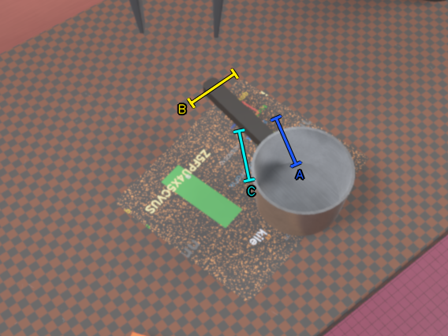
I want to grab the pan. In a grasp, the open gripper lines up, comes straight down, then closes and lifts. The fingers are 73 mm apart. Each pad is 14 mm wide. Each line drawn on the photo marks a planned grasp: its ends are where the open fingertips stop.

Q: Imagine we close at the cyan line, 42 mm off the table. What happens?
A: A finger hits the pan on the way in.
